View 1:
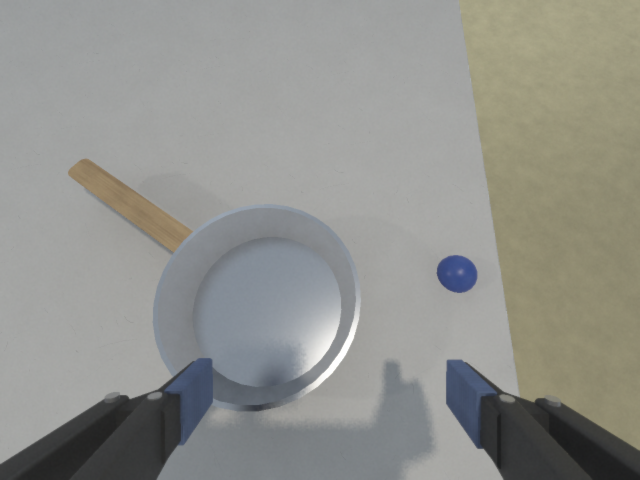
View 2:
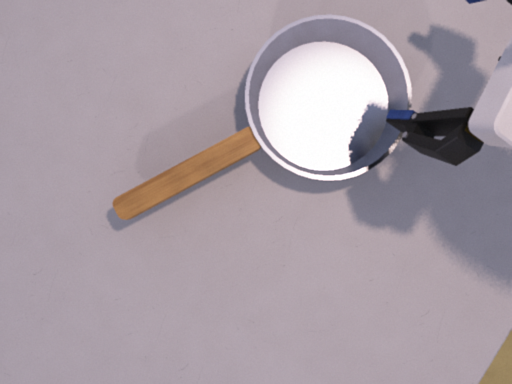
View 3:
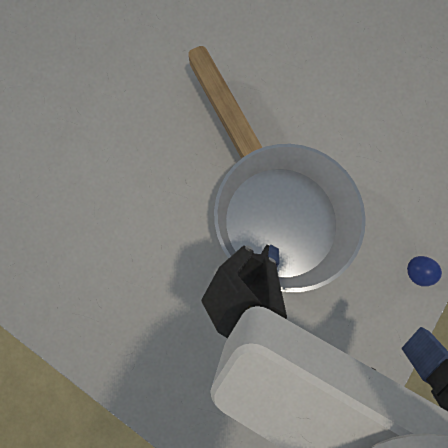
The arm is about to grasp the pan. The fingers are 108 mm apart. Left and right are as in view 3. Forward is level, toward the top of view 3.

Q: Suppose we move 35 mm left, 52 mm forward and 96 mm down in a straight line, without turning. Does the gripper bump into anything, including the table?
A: Yes.
